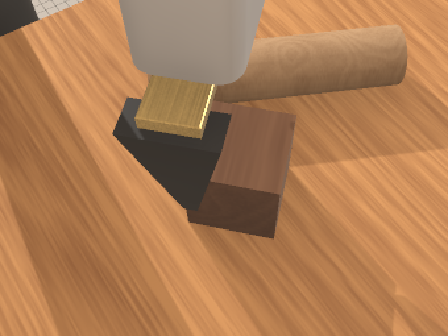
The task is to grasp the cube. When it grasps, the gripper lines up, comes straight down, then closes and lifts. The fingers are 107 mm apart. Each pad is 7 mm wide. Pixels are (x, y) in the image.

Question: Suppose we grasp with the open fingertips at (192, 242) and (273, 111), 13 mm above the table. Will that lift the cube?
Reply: Yes.
